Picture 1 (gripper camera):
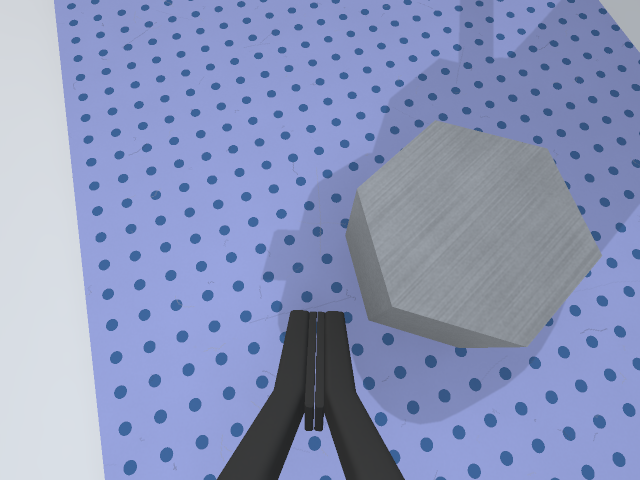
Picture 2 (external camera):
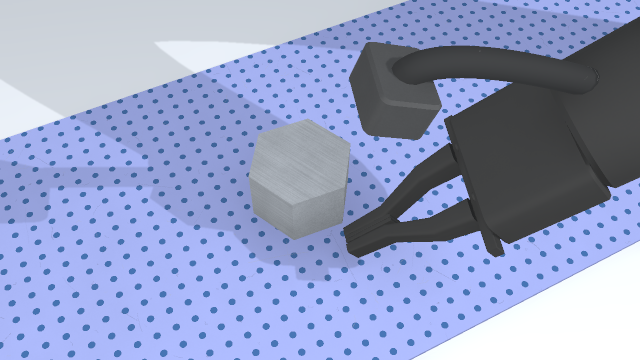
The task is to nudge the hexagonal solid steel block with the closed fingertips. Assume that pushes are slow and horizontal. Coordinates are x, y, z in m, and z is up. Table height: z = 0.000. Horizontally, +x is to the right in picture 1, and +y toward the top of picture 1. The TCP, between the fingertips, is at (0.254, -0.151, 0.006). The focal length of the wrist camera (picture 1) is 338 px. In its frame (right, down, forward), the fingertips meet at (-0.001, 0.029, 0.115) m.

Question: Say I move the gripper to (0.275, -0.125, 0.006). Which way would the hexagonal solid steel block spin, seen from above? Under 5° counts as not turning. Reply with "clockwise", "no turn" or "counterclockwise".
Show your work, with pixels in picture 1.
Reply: The push goes from (316, 323) to (374, 251).
In picture 1, it goes mostly up.
The center of mass is at (448, 243). Projected to the push's height, it's at (434, 254).
The push's line passes left of the center of mass.
Pushing up, left of the center of mass, turns it clockwise.
Answer: clockwise

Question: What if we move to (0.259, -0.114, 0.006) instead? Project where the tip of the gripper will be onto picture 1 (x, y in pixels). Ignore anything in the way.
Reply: (330, 221)
